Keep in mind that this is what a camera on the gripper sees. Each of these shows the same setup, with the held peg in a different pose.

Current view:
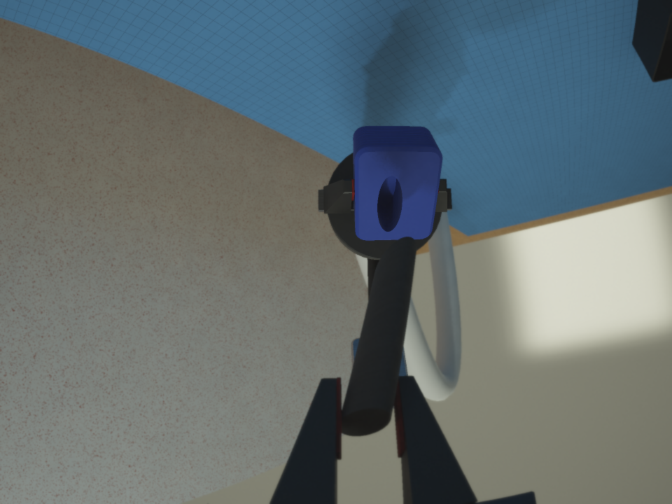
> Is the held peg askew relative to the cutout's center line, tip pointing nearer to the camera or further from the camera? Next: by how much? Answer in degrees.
1.2 degrees nearer
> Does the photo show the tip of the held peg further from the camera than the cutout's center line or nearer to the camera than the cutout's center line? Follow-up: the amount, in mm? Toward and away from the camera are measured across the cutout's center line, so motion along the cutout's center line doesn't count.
6 mm nearer
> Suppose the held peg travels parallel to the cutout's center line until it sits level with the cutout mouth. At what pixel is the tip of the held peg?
(382, 196)

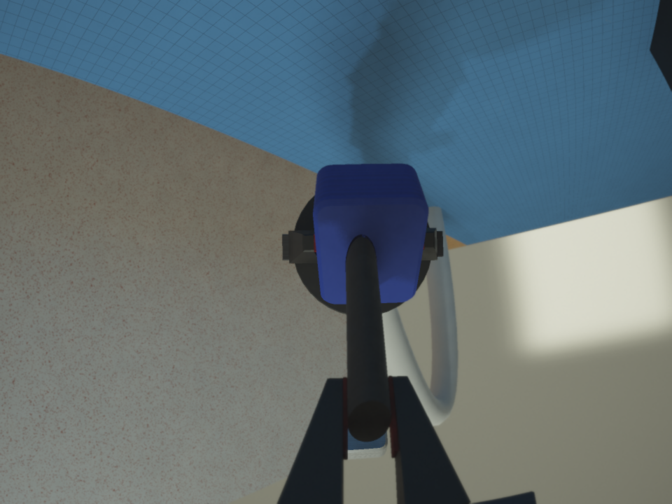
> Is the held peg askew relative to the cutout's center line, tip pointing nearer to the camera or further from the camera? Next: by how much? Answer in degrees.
0.0 degrees
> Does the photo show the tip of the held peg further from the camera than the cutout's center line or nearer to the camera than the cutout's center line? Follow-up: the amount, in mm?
0 mm
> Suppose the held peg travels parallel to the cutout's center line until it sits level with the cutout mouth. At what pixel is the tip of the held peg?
(361, 267)

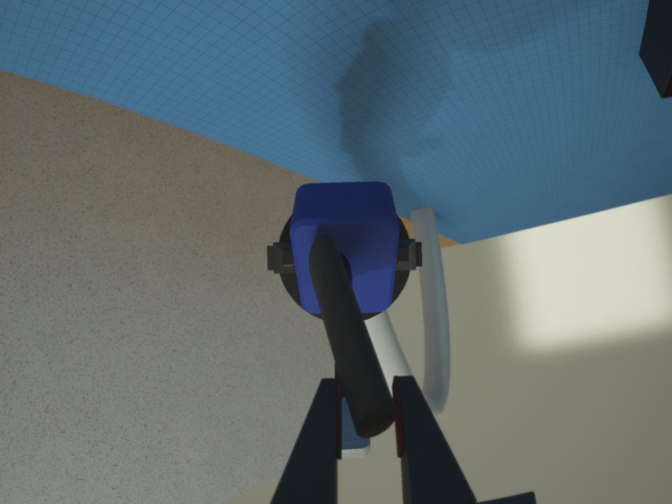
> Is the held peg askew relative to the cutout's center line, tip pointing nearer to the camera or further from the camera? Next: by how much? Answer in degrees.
4.1 degrees nearer
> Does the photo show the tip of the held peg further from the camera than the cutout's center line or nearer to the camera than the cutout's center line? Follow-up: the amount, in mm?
15 mm nearer
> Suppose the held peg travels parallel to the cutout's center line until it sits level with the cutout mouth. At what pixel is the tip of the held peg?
(325, 256)

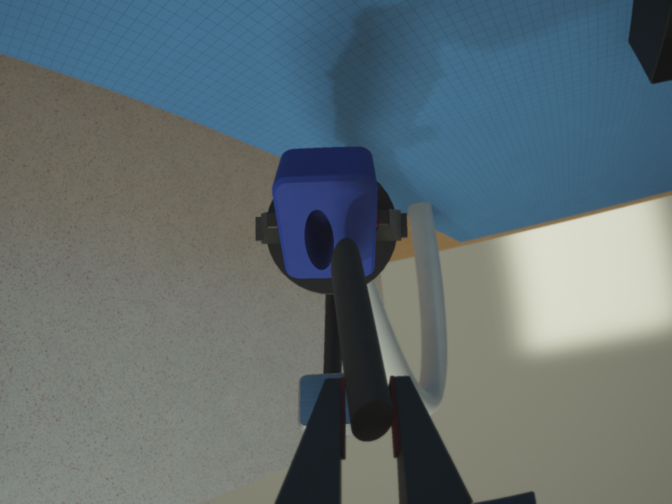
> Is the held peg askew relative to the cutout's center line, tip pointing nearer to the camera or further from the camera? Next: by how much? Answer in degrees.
0.2 degrees further
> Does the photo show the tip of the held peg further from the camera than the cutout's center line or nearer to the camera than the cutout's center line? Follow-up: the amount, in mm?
0 mm
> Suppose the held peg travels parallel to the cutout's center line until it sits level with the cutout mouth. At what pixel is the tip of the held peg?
(345, 241)

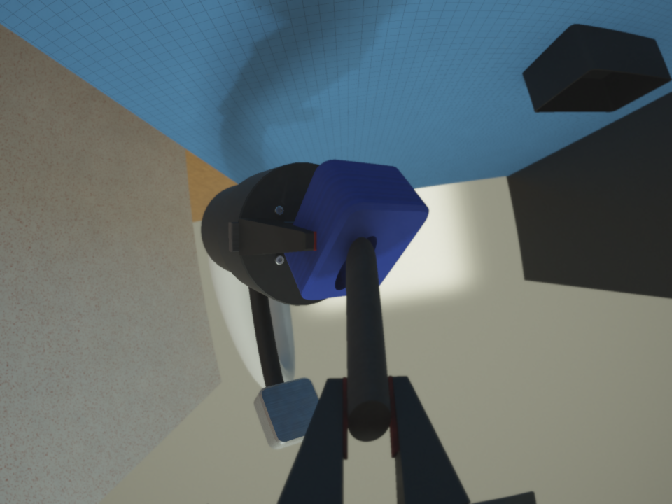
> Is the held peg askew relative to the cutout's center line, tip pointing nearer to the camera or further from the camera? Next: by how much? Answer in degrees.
18.7 degrees further
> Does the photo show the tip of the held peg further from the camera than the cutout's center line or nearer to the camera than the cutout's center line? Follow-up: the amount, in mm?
2 mm nearer
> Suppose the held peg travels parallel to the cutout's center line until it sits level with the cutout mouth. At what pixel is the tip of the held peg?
(356, 261)

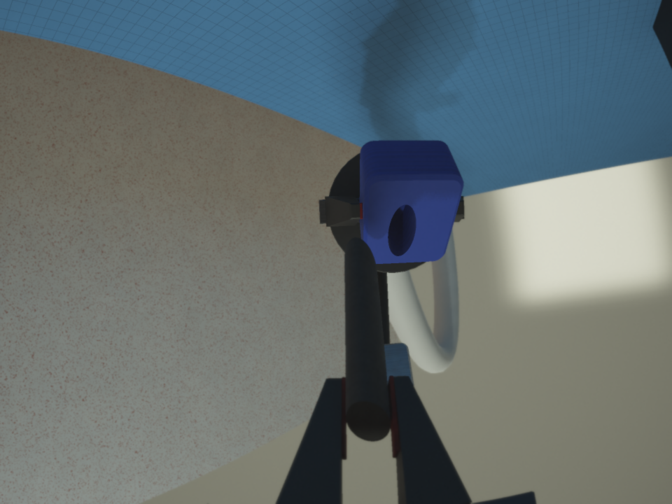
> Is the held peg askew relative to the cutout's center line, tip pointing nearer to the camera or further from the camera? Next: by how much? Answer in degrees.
8.2 degrees further
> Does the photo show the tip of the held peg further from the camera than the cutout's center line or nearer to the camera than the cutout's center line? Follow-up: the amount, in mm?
8 mm nearer
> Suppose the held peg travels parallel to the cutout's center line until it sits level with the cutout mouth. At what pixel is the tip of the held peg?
(357, 226)
